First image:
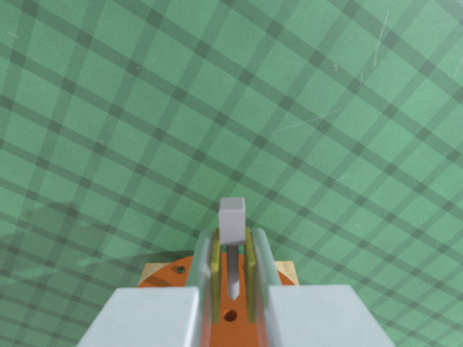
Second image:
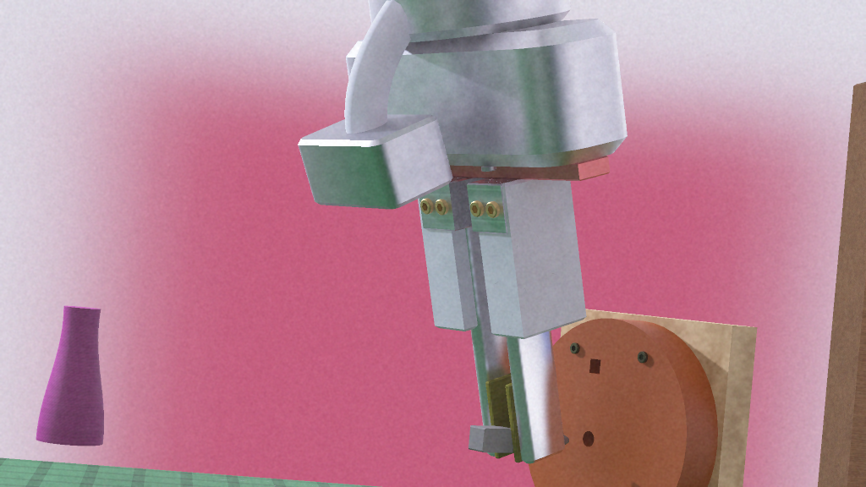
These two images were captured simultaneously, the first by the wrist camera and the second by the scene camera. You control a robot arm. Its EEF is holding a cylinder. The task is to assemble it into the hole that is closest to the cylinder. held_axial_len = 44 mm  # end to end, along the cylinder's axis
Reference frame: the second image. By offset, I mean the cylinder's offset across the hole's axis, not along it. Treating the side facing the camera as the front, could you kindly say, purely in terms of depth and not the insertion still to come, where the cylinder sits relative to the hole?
Behind it
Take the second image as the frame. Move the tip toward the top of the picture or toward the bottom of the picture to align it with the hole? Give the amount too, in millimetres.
Up, 1 mm
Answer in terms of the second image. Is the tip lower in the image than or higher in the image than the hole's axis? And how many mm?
Lower, 1 mm
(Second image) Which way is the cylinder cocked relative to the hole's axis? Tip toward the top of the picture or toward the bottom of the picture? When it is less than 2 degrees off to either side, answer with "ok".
ok
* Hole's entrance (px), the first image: [230, 315]
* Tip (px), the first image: [233, 297]
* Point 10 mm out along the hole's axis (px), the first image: [229, 298]
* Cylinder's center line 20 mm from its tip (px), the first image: [232, 258]
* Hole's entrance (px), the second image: [588, 439]
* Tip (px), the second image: [567, 440]
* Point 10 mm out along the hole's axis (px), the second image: [568, 438]
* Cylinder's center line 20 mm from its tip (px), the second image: [526, 439]
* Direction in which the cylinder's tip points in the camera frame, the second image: [0.76, 0.08, 0.64]
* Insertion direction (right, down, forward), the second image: [0.76, 0.08, 0.64]
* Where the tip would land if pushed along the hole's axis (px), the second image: [585, 440]
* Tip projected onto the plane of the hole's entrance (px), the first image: [233, 313]
